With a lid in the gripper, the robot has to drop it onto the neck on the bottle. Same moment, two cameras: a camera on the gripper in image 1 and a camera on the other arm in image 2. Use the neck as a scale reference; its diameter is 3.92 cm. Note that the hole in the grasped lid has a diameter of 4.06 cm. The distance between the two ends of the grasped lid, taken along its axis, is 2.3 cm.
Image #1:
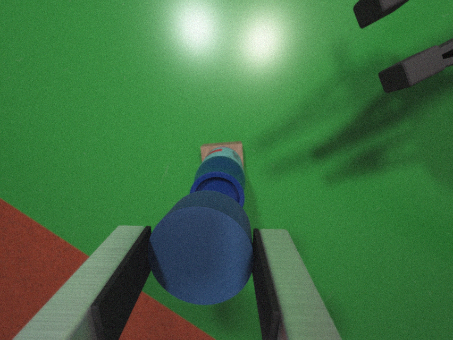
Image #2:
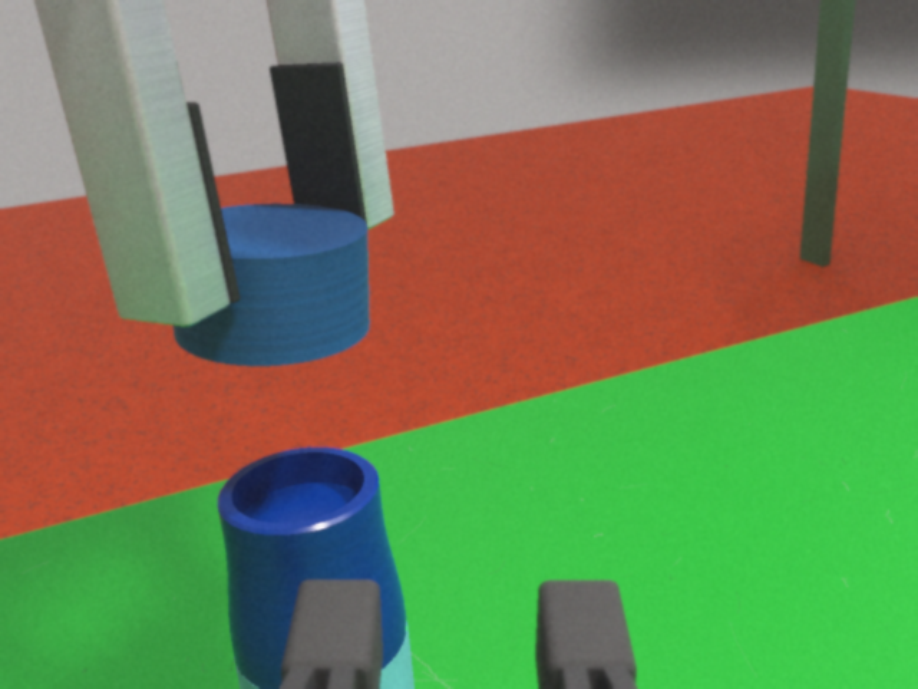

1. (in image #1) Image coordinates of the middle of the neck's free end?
(216, 198)
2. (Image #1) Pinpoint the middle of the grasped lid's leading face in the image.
(208, 231)
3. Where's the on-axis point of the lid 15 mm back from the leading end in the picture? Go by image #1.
(203, 246)
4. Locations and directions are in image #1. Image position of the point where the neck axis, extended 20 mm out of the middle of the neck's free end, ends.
(214, 211)
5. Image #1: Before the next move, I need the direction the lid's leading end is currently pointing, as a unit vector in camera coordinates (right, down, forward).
[0.09, -0.18, 0.98]
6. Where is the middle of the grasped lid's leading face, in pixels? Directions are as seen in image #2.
(273, 328)
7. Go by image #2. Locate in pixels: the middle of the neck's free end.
(298, 485)
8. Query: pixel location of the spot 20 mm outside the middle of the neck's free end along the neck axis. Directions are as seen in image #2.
(287, 412)
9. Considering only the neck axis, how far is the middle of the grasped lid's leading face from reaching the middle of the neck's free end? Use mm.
40.6 mm
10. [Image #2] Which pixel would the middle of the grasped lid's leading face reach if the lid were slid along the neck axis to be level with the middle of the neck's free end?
(297, 481)
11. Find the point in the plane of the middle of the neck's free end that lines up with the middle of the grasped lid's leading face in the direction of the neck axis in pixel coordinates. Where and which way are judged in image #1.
(214, 200)
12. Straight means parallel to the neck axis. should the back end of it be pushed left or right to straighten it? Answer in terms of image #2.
left
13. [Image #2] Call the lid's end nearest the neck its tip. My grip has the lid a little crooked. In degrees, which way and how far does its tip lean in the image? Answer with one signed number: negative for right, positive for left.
5°
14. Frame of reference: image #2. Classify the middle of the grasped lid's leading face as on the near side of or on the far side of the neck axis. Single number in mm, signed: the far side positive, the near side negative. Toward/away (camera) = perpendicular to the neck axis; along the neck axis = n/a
2.1
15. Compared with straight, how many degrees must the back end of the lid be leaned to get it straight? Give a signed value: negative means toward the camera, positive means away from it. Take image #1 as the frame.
+3°
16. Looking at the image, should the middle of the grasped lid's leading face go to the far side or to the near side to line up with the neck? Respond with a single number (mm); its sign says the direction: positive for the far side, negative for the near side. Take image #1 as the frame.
-1.8
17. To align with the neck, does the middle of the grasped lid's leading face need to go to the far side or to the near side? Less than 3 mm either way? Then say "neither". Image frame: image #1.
neither
